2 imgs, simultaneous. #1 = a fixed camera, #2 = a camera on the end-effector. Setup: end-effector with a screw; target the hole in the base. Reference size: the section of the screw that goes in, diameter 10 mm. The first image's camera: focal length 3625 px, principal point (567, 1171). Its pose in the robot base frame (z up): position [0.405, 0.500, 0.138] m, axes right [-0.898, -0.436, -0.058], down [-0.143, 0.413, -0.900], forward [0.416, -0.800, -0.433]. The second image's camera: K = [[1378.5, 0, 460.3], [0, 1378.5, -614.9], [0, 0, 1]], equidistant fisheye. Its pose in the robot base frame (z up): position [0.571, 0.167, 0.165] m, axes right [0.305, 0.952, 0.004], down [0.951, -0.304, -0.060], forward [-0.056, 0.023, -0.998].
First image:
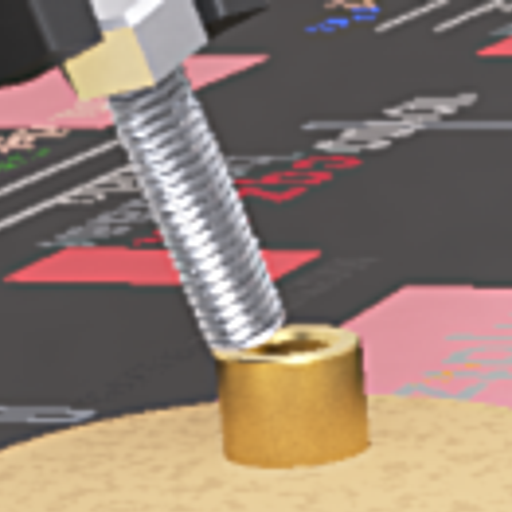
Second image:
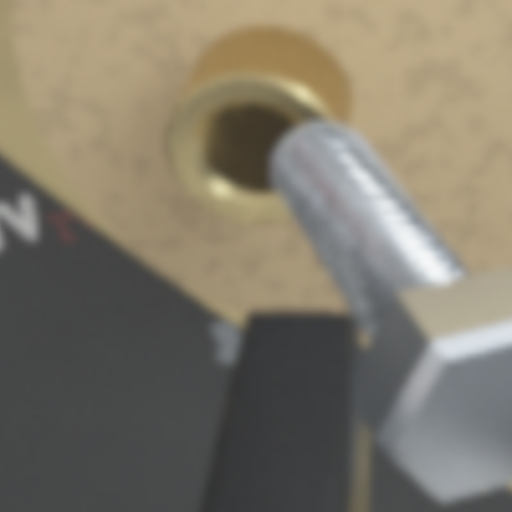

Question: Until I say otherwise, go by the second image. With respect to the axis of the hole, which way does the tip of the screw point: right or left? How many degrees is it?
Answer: 21° left
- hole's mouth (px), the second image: (253, 153)
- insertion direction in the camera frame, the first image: [0.06, 0.90, 0.43]
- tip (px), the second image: (319, 163)
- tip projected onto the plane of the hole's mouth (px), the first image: (249, 355)
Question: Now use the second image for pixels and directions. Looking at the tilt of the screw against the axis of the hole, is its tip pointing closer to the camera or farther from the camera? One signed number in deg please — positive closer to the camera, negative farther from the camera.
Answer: -6
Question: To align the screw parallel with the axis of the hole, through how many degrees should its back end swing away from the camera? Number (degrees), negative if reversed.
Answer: 6
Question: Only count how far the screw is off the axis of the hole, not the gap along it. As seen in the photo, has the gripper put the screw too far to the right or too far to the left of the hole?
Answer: It has put it too far to the right.
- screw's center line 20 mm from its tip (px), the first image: (185, 181)
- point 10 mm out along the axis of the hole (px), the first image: (279, 258)
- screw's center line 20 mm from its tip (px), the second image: (388, 263)
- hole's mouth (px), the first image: (287, 342)
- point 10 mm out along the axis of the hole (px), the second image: (239, 202)
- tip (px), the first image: (247, 330)
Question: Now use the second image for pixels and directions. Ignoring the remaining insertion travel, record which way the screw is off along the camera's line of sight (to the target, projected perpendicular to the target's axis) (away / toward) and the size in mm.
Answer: Toward, 2 mm
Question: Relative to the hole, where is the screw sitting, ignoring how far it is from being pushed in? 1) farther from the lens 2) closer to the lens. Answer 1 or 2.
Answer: 2
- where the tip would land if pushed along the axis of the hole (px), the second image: (322, 149)
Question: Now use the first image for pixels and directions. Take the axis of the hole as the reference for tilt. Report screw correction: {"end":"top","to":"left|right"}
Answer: {"end":"top","to":"right"}
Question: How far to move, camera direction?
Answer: 5 mm away from the camera.
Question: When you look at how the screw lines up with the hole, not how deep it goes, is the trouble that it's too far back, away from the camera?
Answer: No
